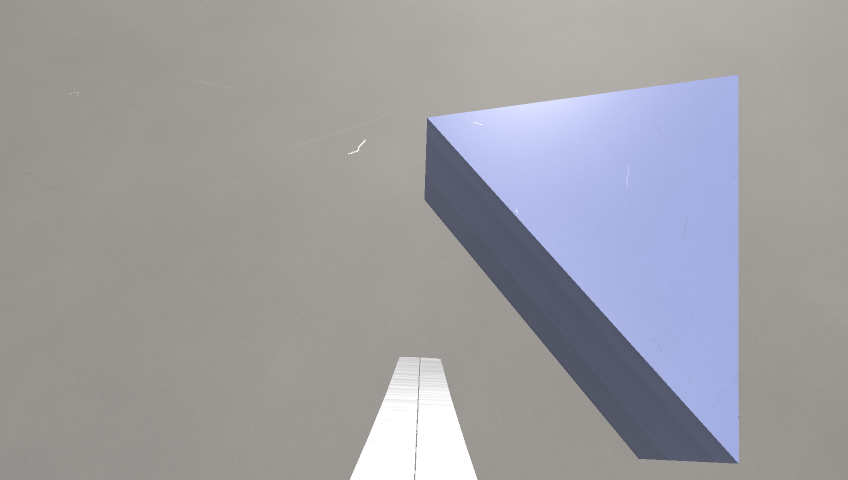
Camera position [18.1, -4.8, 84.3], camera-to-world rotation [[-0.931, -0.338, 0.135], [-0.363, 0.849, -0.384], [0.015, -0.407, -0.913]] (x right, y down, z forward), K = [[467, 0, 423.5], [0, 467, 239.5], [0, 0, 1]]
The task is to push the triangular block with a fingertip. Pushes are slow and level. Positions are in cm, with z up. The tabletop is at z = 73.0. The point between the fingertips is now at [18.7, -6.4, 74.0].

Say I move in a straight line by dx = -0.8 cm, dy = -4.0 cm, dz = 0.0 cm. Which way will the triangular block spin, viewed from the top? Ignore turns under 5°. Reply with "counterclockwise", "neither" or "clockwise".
clockwise

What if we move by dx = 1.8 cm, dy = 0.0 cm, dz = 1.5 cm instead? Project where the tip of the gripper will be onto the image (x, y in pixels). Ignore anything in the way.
[332, 316]

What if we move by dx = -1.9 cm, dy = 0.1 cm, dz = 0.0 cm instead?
[503, 404]

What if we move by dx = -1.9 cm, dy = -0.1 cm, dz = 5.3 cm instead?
[588, 347]

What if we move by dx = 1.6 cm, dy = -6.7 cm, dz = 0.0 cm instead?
[454, 111]
